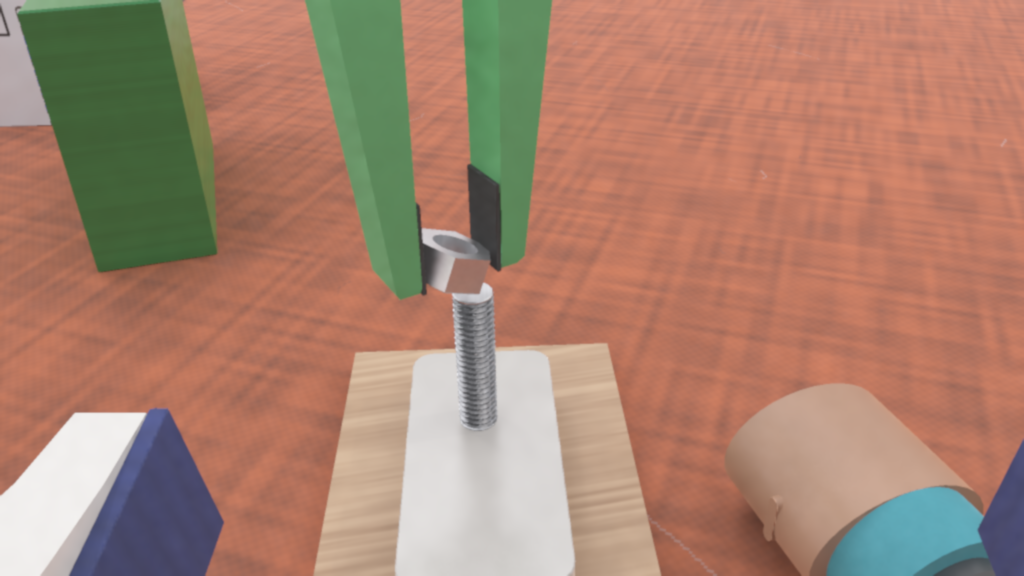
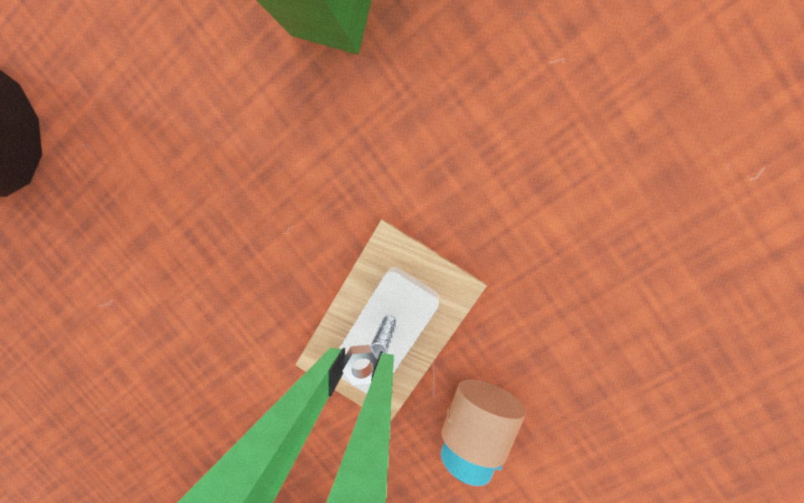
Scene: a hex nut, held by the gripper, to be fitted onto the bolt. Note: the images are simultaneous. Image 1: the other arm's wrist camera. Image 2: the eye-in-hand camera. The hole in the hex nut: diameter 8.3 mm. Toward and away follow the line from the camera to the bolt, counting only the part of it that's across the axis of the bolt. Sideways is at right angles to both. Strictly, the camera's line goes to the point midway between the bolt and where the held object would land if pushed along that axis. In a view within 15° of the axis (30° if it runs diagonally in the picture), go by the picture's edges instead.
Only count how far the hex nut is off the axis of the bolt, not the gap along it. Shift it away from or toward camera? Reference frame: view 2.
Toward
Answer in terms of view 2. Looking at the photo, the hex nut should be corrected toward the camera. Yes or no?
Yes
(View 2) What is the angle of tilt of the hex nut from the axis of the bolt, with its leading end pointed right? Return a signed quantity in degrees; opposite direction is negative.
-20
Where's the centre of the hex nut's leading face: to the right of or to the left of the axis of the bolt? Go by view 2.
left
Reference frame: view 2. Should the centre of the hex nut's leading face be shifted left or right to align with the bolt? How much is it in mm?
5.4 mm right
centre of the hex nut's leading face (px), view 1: [444, 278]
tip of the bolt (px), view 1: [472, 291]
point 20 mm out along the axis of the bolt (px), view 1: [468, 194]
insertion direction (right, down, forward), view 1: [0.01, 0.85, 0.53]
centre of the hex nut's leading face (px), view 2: [359, 359]
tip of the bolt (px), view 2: [377, 351]
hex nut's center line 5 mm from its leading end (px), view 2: [361, 366]
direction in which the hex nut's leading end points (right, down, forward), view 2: [-0.26, -0.19, 0.95]
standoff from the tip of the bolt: 5.5 mm
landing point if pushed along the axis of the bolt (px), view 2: [363, 353]
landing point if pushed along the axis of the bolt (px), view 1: [446, 304]
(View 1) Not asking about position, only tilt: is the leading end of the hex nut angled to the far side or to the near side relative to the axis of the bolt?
near side
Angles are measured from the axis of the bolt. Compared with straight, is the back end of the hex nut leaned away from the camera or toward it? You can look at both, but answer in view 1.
Away from the camera
